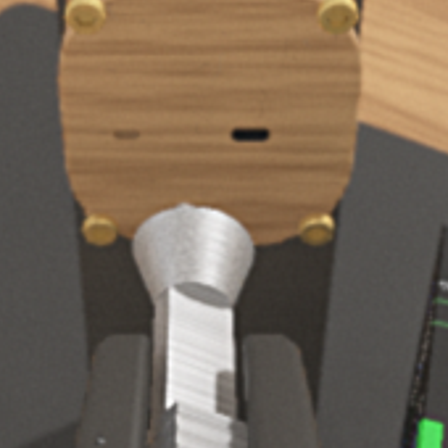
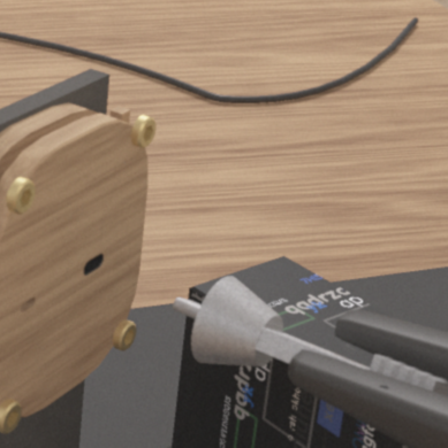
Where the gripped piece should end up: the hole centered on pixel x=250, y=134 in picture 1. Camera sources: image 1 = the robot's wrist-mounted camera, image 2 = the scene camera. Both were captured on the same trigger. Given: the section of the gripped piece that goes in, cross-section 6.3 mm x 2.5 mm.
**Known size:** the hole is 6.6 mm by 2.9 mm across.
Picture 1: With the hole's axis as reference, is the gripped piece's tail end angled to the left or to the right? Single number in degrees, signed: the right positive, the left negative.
0
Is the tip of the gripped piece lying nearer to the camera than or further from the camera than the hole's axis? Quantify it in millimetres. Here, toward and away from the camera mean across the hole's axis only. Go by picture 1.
nearer, 5.9 mm
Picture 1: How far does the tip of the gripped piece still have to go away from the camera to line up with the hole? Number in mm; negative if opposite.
5.9
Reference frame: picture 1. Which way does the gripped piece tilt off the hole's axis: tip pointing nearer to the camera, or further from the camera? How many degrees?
0°
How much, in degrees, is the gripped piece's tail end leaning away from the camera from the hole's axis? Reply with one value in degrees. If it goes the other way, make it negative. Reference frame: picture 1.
0
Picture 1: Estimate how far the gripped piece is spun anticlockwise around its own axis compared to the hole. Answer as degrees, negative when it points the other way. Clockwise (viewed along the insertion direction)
-30
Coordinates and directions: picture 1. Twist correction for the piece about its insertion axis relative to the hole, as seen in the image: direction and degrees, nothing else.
counterclockwise 30°
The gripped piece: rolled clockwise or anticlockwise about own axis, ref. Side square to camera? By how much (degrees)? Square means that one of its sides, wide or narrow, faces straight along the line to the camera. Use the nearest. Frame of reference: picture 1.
clockwise, 30°
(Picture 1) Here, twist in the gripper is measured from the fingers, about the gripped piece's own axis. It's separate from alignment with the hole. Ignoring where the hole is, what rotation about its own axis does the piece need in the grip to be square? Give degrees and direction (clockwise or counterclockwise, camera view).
30° counterclockwise
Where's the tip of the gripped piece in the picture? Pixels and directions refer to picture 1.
(193, 213)
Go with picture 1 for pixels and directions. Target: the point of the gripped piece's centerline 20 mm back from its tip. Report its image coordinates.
(193, 320)
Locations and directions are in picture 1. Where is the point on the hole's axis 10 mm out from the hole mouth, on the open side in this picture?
(253, 173)
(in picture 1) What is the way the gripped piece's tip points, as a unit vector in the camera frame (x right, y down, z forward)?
[0.00, -0.55, 0.83]
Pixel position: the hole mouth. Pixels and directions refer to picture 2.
(93, 264)
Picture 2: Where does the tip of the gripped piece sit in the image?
(180, 304)
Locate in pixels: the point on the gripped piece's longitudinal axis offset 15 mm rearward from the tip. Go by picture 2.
(255, 335)
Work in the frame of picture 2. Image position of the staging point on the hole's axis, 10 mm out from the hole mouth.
(136, 281)
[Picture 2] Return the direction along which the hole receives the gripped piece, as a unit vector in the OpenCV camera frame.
[-0.75, -0.27, 0.60]
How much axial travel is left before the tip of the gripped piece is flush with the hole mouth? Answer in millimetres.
25.3 mm
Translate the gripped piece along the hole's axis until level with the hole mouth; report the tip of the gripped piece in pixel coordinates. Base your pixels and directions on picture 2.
(65, 257)
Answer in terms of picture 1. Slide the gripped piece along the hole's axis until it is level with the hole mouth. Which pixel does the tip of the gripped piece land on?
(193, 110)
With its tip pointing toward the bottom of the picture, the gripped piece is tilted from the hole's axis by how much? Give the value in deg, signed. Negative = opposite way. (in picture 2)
0
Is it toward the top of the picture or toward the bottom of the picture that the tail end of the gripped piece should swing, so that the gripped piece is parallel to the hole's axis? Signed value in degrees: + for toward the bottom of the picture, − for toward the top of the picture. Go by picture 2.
0
